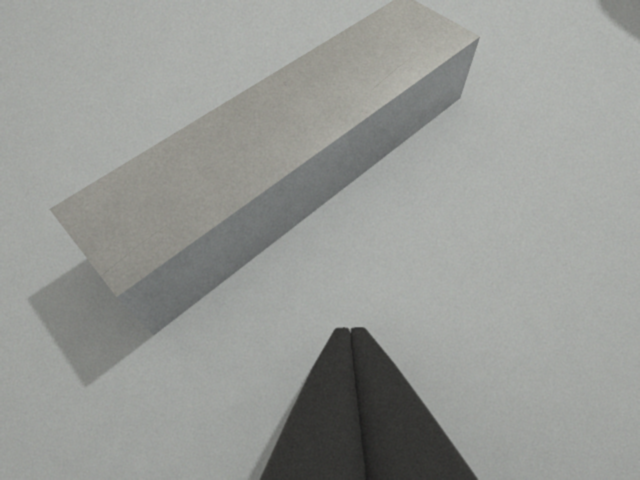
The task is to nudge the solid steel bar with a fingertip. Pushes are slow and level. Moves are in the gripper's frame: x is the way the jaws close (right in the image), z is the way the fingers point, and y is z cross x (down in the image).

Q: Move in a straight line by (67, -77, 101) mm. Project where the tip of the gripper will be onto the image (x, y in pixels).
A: (507, 23)

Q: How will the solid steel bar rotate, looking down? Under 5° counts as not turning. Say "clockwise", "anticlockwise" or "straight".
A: straight

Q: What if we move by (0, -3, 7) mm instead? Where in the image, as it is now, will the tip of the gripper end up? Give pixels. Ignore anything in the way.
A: (348, 317)

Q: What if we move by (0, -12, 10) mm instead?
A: (347, 280)

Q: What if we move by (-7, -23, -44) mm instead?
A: (319, 382)

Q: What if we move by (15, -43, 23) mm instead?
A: (403, 148)
